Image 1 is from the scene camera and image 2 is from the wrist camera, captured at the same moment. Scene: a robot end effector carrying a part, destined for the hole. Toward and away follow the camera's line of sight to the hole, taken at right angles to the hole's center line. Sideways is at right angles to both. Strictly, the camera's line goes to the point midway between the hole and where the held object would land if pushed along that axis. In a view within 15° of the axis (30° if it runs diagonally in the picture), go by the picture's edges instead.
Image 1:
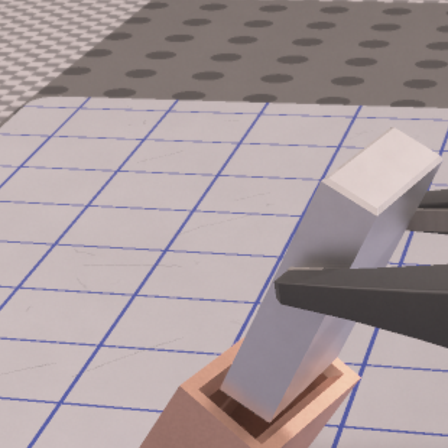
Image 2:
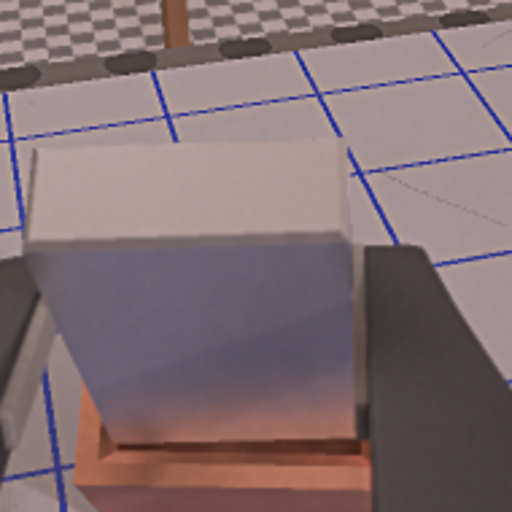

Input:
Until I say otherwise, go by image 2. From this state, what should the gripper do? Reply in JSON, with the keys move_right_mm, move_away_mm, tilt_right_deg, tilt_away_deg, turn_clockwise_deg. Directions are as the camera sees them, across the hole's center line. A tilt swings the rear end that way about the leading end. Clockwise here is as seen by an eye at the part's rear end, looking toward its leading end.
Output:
{"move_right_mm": 0.1, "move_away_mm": 0.2, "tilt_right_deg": -2, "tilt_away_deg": -6, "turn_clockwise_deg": 2}
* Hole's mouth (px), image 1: (273,381)
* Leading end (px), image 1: (278,376)
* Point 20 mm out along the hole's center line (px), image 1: (321,313)
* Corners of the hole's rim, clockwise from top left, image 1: (210,392), (287,332), (332,371), (258,433)
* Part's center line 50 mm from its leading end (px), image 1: (380,177)
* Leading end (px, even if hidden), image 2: (237,399)
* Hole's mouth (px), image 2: (239,402)
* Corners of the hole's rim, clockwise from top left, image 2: (121,354), (362,357), (361,451), (113,447)
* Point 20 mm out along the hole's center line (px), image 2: (222,355)
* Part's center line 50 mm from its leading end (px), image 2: (188,203)
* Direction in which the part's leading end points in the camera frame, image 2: [0.06, 0.50, 0.86]
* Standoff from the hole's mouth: 1.8 mm
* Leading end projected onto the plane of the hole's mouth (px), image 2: (238,403)
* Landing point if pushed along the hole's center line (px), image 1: (274,382)
